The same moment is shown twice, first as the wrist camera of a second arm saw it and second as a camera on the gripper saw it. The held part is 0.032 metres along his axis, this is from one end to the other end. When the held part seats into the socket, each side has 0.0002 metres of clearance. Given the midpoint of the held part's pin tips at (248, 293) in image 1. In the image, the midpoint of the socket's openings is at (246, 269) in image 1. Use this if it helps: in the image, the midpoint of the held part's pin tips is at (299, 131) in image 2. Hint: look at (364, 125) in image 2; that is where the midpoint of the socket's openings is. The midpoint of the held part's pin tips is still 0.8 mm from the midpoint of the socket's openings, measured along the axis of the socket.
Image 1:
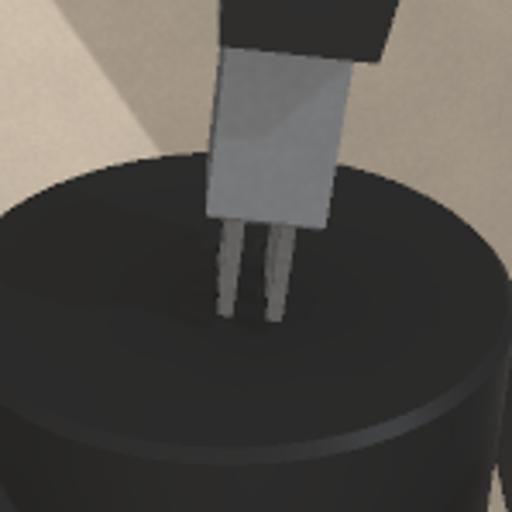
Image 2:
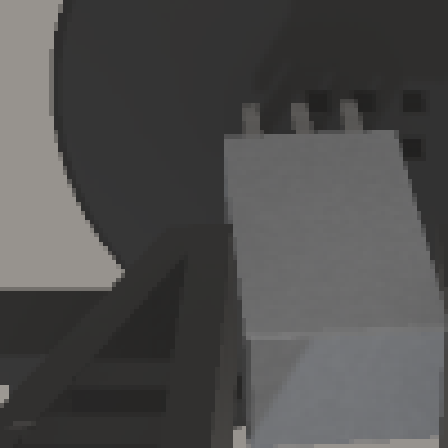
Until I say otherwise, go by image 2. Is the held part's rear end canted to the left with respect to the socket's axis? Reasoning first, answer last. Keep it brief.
Leading end at (299, 131)
30 mm back along its center line: (343, 371)
If it were straight, that would be at (290, 317)
The difference has a component of 53.3 px to the right
At about 17.4 px/mm, that's 53.3 / 17.4 = 3.1 mm
Its rear end leans asin(3.1 / 30) = 6° that way, so its leading end points to the left
=> no
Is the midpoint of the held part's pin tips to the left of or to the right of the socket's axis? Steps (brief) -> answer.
Leading end at (299, 131), socket at (364, 125)
Gap along the axis ≈ 0.8 mm
Pushed straight in, it lands at (299, 127)
Its miss has a component of 65.0 px to the left
Scale that way ≈ 13.93 px/mm
Offset = 65.0 / 13.93 = 4.7 mm
=> left
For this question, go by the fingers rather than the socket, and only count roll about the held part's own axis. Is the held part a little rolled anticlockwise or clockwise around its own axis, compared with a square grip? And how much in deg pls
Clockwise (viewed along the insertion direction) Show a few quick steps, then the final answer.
Across its leading end, its midline runs from (243, 133) to (355, 128)
Square in the fingers, that would run from (243, 133) to (355, 128)
So it's rolled about 0°
=> 0°
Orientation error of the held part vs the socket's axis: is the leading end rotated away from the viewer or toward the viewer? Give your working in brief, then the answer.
If it were straight, the held part would be seen about 20° from end-on
It's seen about 28° from end-on
Its rear end leans 28 - 20 = 8° away from the viewer, so its leading end points toward the viewer
=> toward
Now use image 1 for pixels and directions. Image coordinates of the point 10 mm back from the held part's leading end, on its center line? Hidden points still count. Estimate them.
(267, 162)
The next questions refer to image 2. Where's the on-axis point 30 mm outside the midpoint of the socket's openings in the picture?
(372, 309)
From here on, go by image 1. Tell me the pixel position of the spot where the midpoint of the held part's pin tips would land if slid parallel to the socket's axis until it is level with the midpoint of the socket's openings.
(248, 302)
